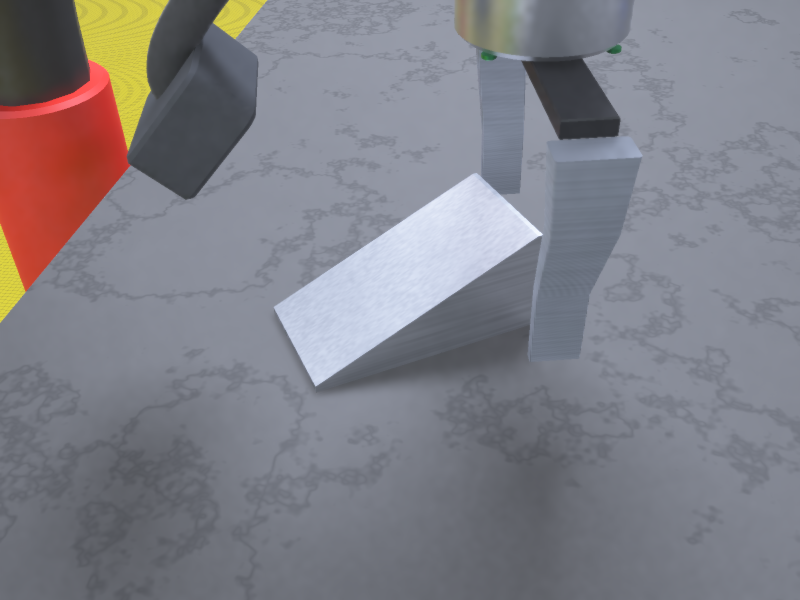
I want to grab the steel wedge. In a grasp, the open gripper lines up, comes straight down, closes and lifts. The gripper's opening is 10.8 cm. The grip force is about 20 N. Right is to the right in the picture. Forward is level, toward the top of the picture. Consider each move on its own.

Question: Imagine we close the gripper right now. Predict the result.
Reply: It slips out as the fingers close.

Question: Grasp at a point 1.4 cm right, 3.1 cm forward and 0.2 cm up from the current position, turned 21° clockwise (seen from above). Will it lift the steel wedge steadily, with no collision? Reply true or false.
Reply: false

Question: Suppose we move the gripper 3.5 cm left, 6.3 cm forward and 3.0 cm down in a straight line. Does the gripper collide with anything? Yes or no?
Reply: Yes

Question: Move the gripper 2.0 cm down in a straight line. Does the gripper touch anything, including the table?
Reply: No
